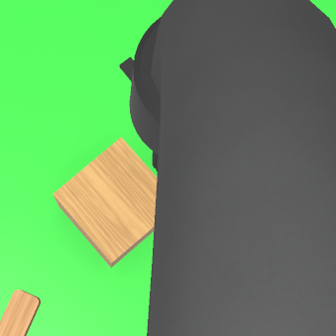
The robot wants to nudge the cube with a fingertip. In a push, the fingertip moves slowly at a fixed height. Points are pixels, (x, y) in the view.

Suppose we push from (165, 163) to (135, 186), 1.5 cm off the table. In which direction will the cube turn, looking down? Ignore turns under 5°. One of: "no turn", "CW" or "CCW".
no turn
